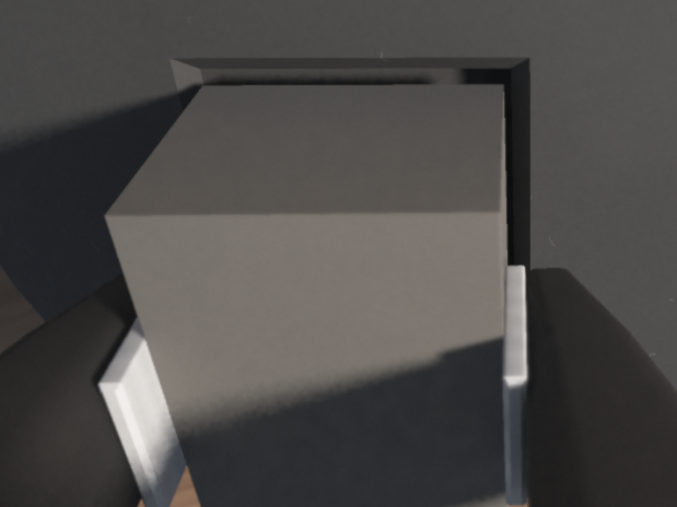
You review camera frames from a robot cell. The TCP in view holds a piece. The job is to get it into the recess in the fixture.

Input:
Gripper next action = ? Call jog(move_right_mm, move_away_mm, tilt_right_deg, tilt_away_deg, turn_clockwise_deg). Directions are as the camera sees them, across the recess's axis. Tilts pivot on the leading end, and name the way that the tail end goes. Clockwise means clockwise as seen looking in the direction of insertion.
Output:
jog(-0.1, -0.1, 0, 0, 0)
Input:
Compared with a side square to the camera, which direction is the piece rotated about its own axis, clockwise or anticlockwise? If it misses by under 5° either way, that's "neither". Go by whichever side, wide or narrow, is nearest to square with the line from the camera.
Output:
anticlockwise
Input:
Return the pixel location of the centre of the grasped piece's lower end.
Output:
[374, 240]
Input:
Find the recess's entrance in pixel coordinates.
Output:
[373, 238]
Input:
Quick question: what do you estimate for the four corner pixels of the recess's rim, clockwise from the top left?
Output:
[193, 76], [510, 75], [515, 366], [263, 370]
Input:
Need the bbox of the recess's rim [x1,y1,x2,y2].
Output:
[193, 75, 515, 370]
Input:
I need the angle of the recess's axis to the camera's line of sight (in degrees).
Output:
35
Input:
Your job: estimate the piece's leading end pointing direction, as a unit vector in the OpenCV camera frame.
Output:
[-0.04, -0.55, 0.83]
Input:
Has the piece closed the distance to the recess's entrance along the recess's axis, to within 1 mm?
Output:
yes
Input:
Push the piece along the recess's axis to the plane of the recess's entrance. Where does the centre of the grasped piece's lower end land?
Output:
[374, 239]
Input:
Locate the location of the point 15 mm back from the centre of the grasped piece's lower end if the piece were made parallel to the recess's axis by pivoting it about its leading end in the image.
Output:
[353, 323]
